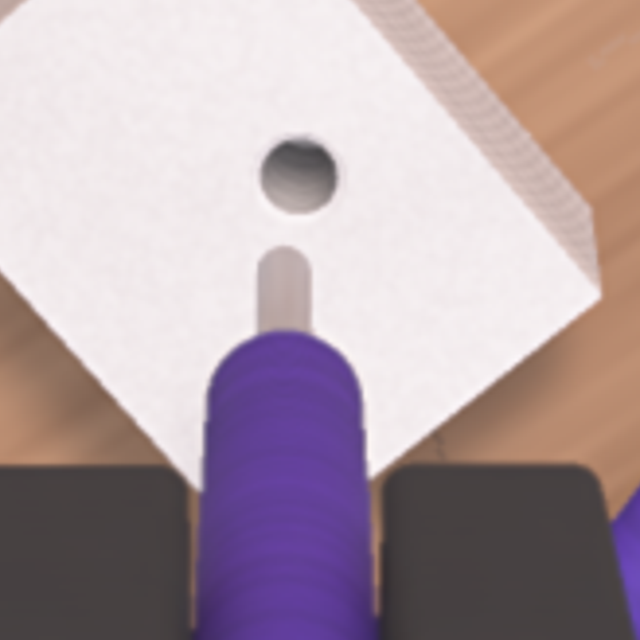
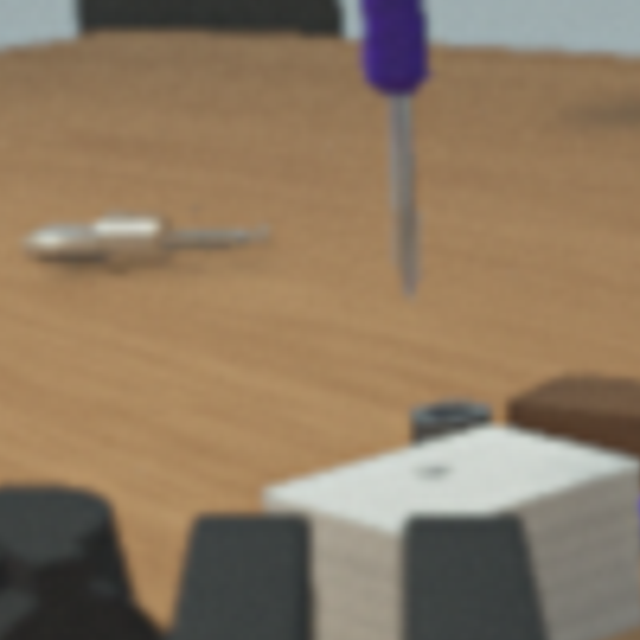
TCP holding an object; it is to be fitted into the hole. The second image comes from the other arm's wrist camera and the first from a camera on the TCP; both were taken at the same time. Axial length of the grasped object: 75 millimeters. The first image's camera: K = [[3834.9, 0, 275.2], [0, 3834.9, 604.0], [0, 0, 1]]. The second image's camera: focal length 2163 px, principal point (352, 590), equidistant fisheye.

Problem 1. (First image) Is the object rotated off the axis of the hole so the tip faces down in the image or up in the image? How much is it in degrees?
Up, 1°
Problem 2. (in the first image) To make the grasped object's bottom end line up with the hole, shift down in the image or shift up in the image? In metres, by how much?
Down, 0.001 m
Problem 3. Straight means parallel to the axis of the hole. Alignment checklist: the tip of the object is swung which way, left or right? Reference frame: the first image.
left
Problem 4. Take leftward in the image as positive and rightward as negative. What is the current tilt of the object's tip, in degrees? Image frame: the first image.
2°
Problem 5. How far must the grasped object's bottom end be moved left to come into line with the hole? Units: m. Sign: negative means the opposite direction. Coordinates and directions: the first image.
0.000
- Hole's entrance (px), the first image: (298, 179)
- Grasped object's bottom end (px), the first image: (284, 248)
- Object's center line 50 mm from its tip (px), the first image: (285, 575)
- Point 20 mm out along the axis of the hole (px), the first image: (285, 270)
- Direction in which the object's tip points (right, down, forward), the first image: [0.00, -0.37, 0.93]
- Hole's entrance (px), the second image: (433, 469)
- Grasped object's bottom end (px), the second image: (410, 304)
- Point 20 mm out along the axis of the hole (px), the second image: (422, 309)
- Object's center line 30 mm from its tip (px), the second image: (395, 54)
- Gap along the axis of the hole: 0.021 m
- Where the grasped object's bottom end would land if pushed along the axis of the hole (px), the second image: (421, 470)
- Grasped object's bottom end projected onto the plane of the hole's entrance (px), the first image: (297, 156)
